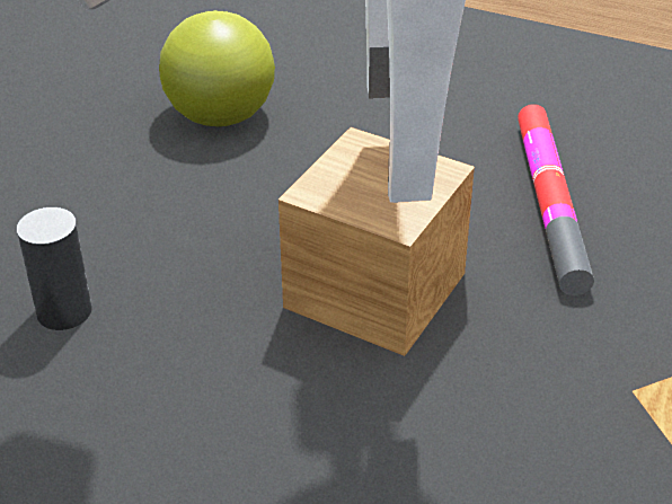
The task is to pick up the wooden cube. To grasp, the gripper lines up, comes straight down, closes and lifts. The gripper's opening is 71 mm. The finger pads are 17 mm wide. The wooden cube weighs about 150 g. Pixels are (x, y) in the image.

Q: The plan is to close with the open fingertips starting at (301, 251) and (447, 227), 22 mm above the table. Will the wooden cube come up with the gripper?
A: No.
